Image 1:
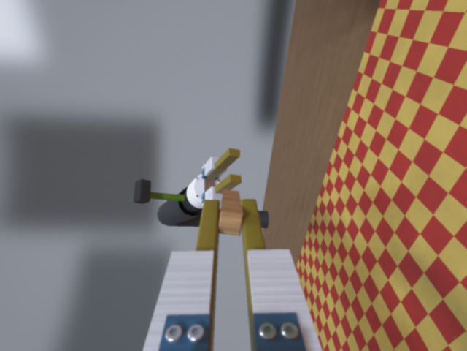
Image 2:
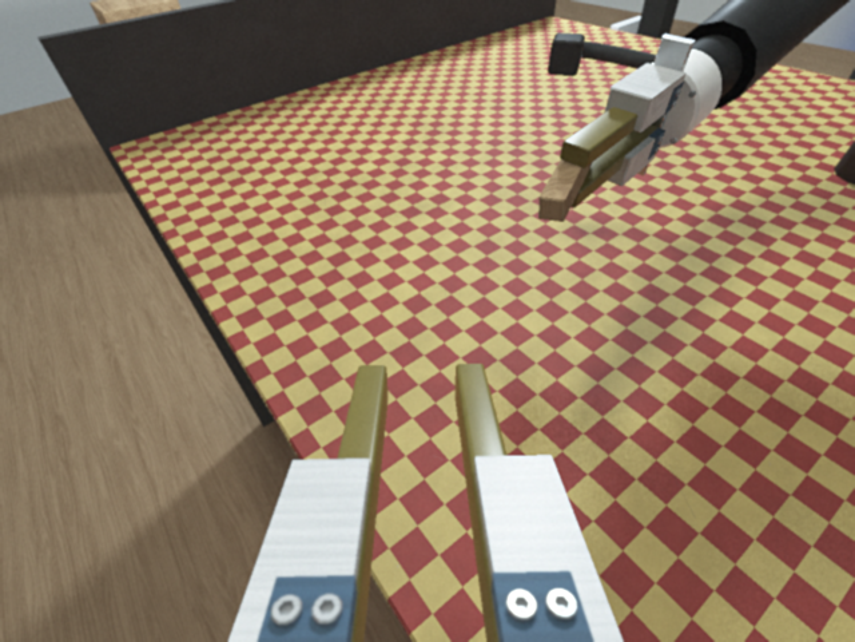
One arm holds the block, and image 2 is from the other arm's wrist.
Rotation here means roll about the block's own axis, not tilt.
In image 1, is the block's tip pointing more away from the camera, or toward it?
away

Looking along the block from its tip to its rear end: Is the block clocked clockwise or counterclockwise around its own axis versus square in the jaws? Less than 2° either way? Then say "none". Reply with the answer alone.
counterclockwise

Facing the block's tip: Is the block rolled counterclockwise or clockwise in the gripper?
counterclockwise
